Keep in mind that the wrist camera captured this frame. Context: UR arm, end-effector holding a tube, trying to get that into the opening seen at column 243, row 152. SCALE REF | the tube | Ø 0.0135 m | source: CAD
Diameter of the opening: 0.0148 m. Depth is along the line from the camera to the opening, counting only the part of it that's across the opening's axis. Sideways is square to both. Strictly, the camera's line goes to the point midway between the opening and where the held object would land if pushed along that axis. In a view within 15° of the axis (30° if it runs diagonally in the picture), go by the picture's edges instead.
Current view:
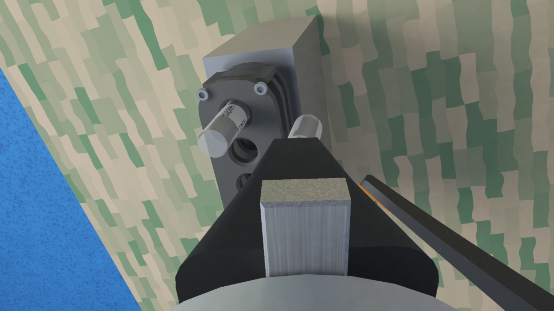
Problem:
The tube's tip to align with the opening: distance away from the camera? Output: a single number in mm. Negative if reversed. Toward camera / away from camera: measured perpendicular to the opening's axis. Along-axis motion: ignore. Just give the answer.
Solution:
33.0
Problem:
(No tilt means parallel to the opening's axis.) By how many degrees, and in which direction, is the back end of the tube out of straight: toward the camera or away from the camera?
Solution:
6°, toward the camera
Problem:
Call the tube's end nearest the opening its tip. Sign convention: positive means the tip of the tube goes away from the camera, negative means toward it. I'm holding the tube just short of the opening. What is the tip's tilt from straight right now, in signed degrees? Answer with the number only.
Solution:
6
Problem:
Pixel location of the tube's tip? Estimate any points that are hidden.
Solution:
(308, 127)
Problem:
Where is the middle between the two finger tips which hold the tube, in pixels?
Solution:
(296, 162)
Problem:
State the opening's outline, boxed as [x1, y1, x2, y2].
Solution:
[230, 139, 257, 164]
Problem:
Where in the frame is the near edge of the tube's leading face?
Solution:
(313, 116)
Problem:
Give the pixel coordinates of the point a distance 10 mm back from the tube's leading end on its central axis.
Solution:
(305, 134)
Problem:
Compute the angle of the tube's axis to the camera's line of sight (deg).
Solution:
19°
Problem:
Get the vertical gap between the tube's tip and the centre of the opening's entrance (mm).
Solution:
7.6 mm
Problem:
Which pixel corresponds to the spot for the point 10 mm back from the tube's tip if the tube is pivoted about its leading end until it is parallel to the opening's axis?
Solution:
(305, 136)
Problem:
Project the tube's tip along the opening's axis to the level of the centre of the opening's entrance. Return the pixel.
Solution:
(310, 121)
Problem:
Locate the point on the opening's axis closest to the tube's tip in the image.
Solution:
(239, 159)
